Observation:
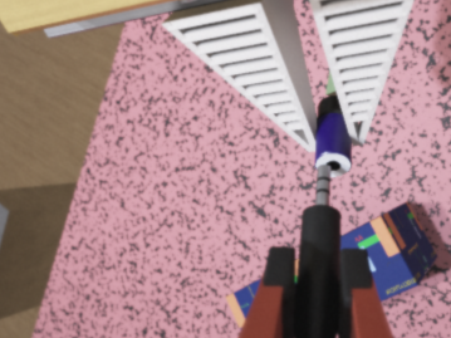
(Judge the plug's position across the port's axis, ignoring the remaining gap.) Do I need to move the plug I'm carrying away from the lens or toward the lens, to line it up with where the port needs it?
I need to move it away from the lens.
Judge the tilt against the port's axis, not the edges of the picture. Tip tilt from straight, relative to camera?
5° toward the camera.
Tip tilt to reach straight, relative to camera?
5° away from the camera.
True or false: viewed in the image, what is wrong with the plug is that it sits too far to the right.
False
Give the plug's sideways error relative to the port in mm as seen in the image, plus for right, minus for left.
-2.3 mm
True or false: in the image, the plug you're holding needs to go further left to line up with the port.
False
